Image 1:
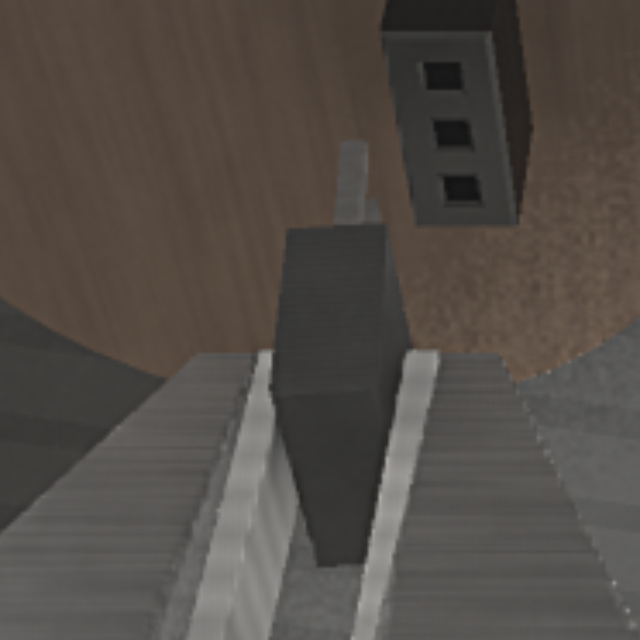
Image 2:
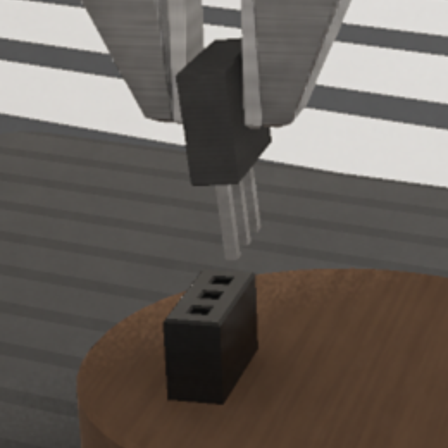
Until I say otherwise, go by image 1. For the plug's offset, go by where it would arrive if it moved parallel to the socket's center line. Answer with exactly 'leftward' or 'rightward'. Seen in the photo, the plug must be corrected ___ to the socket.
rightward
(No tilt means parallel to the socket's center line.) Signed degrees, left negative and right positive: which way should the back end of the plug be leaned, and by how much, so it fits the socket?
-5.4°
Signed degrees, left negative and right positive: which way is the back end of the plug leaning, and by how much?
+5.4°
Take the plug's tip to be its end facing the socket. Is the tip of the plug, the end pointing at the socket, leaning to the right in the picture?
No
